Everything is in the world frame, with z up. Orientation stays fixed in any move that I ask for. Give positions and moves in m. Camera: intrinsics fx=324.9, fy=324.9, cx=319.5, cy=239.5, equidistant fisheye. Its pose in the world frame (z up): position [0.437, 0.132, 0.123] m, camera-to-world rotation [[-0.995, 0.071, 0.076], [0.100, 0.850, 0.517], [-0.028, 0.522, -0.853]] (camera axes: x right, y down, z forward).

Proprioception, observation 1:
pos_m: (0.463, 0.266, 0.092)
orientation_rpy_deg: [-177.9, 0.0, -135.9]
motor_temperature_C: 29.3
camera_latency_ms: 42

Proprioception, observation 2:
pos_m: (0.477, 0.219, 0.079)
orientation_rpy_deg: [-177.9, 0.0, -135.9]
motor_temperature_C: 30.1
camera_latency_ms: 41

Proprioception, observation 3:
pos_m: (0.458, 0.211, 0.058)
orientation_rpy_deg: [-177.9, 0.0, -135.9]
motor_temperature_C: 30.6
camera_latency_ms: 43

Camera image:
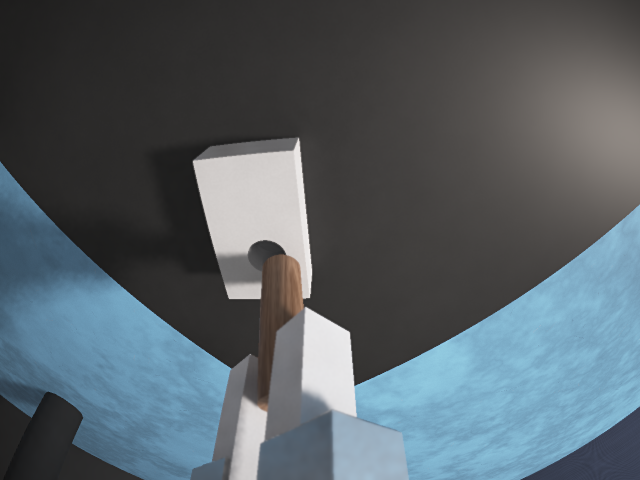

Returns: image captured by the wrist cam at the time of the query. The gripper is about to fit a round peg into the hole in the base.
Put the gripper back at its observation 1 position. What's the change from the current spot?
(0.005, 0.055, 0.034)
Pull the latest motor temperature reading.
30.6 C
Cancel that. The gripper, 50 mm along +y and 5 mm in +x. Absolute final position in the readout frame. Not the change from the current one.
(0.463, 0.261, 0.058)
